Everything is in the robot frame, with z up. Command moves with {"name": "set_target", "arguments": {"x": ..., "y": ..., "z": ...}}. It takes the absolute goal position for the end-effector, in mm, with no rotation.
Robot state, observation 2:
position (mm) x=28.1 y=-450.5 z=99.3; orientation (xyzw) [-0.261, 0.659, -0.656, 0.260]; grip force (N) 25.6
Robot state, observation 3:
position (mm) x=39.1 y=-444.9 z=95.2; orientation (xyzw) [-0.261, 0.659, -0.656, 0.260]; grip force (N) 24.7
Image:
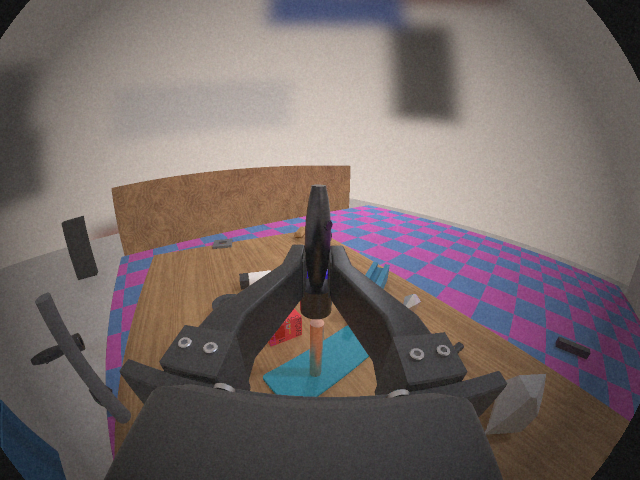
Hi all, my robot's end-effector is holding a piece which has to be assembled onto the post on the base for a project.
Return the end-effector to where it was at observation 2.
{"name": "set_target", "arguments": {"x": 28.1, "y": -450.5, "z": 99.3}}
